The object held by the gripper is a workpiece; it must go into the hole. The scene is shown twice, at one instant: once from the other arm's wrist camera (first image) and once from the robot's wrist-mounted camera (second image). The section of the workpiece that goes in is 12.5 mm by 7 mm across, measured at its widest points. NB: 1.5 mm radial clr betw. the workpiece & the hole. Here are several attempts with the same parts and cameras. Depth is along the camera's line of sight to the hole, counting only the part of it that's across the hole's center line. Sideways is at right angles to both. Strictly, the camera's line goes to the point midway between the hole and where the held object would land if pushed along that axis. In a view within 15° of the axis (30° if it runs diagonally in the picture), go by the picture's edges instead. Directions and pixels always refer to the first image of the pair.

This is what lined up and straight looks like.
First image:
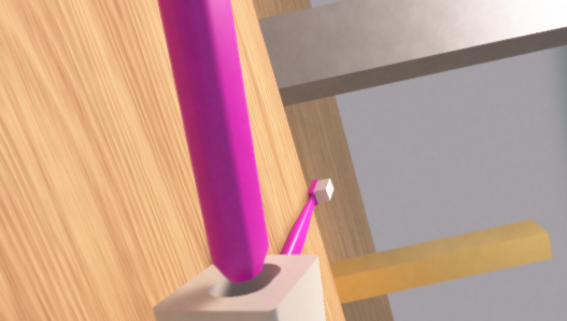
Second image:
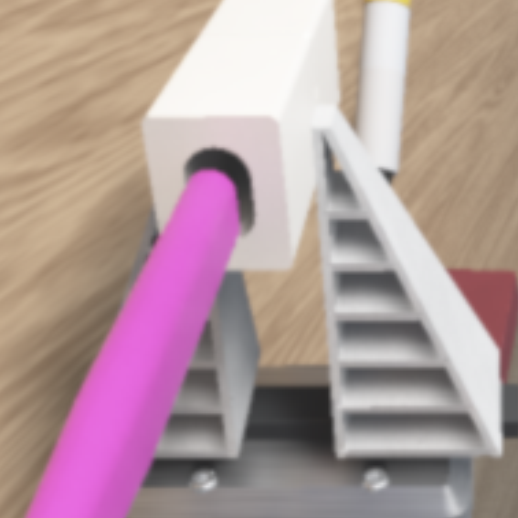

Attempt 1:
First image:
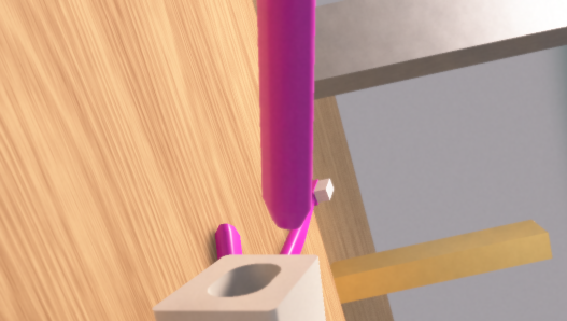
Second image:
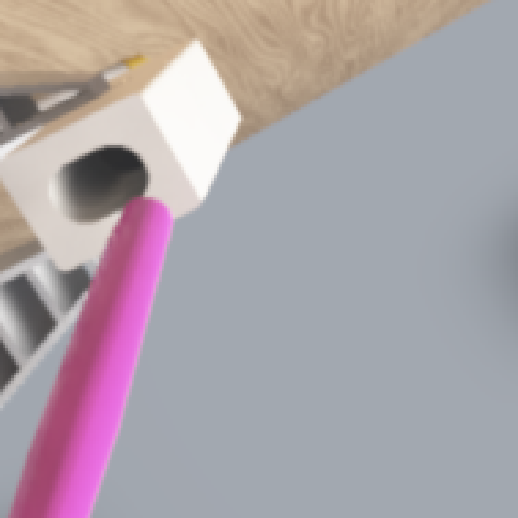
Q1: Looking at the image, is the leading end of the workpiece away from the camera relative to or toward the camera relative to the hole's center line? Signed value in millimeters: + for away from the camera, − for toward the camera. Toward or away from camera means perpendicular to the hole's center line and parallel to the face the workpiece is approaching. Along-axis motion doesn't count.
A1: 2.1
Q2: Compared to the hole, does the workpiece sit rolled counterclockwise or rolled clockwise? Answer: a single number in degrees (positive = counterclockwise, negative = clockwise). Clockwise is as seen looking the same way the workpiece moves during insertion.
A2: 33.9
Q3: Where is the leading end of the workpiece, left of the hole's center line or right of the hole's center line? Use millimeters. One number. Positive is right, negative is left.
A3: 8.2
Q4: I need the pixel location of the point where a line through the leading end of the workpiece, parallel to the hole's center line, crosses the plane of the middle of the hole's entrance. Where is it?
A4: x=292, y=267

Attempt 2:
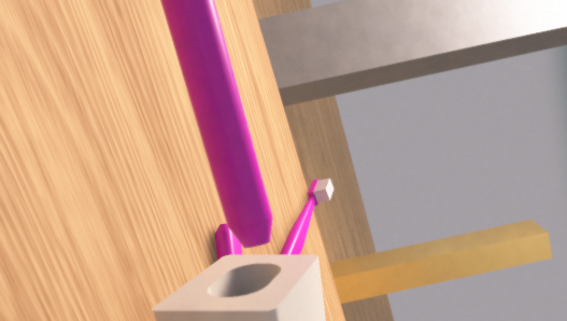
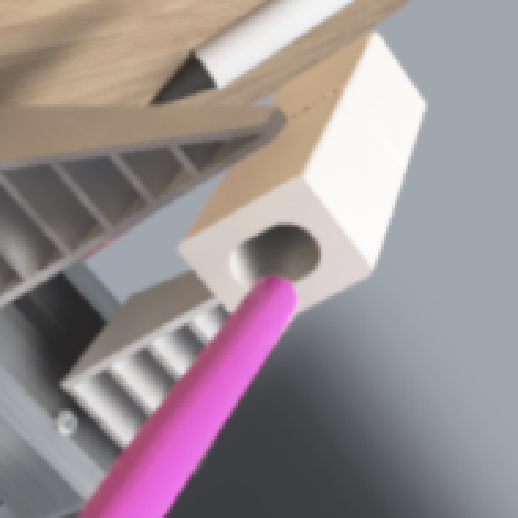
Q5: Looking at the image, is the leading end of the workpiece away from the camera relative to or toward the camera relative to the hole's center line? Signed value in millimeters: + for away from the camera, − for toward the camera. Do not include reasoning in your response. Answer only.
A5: -2.7
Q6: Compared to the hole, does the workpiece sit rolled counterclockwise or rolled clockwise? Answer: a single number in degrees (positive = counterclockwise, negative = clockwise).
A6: 26.7
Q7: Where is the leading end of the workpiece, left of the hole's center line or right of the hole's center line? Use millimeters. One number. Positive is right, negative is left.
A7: 2.6
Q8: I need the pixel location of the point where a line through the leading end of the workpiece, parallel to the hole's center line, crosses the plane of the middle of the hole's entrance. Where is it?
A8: x=263, y=281
